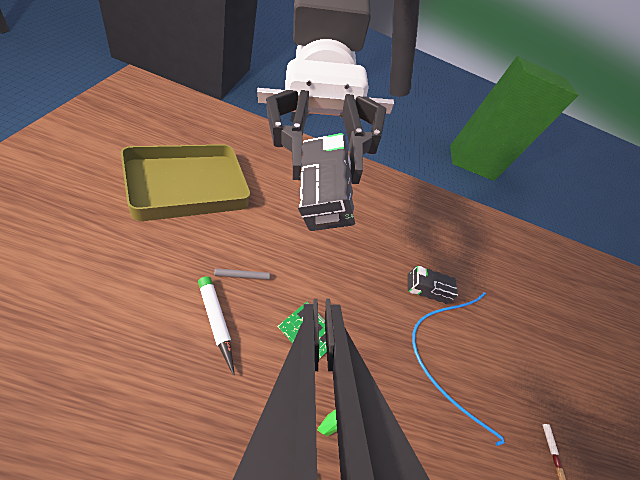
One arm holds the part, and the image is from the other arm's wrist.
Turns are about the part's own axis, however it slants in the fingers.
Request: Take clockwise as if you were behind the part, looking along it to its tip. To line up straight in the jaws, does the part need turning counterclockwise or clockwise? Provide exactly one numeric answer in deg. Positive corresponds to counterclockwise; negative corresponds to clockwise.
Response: 19
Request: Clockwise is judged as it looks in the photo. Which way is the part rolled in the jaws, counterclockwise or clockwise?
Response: counterclockwise
